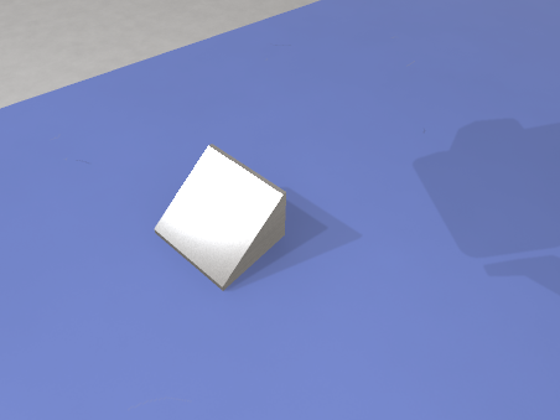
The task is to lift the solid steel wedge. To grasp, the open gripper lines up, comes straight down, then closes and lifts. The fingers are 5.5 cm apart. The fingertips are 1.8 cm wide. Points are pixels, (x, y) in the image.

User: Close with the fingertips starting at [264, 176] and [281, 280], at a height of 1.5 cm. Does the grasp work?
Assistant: No.
